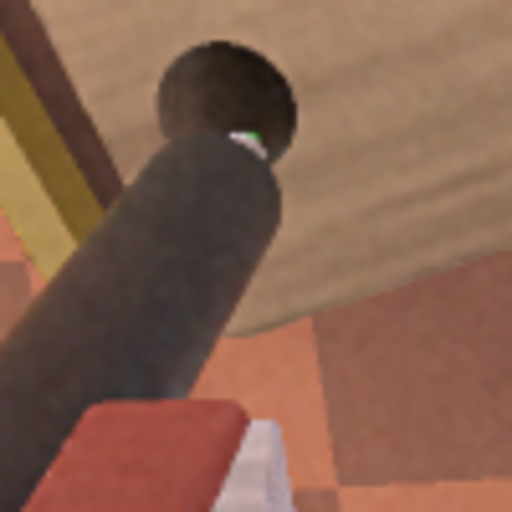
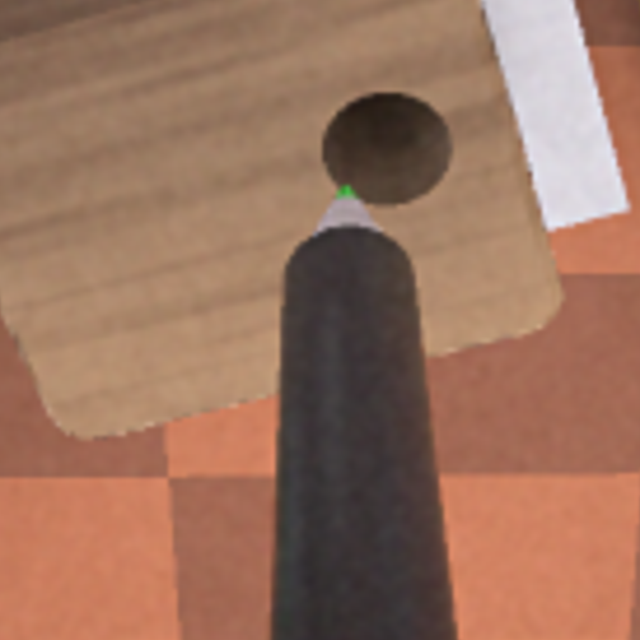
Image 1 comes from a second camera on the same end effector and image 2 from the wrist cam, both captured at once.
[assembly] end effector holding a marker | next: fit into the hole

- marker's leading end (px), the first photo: (253, 139)
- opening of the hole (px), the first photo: (226, 111)
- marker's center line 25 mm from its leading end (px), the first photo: (180, 247)
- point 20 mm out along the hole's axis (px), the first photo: (170, 179)
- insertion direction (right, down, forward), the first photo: [0.02, -0.41, 0.91]
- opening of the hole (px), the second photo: (386, 149)
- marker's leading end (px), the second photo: (345, 191)
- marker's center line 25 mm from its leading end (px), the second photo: (351, 352)
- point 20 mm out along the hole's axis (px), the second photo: (395, 264)
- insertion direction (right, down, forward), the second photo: [0.01, -0.37, 0.93]
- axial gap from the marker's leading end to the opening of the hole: 8.4 mm
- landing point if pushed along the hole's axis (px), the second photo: (344, 147)
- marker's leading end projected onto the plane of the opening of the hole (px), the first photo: (272, 112)

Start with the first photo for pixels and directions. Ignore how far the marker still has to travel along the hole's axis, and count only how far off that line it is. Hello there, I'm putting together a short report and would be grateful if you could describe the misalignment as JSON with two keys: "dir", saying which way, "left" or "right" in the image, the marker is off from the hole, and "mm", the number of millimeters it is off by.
{"dir": "right", "mm": 4.2}

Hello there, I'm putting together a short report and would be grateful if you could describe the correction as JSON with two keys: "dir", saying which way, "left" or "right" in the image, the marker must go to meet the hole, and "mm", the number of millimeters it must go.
{"dir": "left", "mm": 4.2}

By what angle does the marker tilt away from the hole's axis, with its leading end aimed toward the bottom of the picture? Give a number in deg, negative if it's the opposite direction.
-1.5

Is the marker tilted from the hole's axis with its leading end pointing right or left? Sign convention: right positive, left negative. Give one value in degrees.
0.4

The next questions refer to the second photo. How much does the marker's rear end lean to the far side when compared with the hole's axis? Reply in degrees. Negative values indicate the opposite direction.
-1.4

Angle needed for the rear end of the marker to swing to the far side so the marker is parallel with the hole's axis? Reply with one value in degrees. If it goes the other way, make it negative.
1.4
